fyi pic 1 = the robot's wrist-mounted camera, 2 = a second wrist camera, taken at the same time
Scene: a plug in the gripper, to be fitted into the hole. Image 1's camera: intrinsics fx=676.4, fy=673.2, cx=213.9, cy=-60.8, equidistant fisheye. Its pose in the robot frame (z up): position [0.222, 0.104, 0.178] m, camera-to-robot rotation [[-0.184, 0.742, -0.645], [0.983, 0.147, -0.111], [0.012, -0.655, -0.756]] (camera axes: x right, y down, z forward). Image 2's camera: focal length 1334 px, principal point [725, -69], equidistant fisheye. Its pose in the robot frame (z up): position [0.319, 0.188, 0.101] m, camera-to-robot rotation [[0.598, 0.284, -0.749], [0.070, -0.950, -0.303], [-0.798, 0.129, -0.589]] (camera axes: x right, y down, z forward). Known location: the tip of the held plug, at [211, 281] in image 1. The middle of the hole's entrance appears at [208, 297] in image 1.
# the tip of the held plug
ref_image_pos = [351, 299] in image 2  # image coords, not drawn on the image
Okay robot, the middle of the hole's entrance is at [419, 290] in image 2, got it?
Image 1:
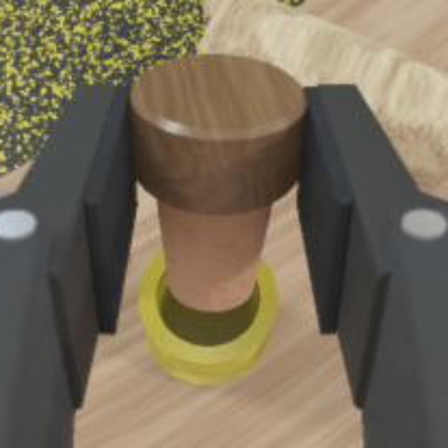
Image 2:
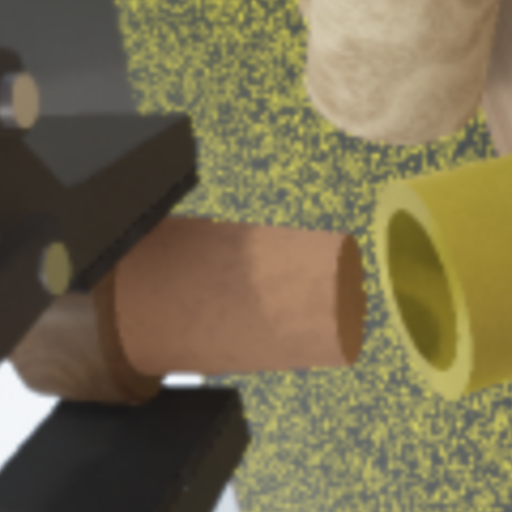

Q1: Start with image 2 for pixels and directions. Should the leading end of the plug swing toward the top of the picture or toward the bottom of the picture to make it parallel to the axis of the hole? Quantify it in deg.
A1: 15° up
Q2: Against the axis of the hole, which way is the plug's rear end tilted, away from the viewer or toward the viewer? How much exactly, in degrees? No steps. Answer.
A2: 31° away
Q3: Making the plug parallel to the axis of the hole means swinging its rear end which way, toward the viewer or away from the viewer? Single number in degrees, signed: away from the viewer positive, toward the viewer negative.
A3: -31
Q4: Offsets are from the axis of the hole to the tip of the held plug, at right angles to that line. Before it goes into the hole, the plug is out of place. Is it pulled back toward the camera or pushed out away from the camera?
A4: Pushed out
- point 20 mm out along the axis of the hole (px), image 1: [208, 275]
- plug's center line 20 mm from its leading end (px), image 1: [214, 195]
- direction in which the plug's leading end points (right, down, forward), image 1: [-0.03, 0.97, 0.26]
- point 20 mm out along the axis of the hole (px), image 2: [259, 332]
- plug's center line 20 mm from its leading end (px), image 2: [189, 295]
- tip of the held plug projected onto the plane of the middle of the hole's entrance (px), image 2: [414, 283]
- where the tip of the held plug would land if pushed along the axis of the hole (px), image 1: [210, 290]
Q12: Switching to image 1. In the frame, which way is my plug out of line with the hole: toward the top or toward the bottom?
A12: top
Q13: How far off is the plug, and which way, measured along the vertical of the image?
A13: 1.4 mm toward the top
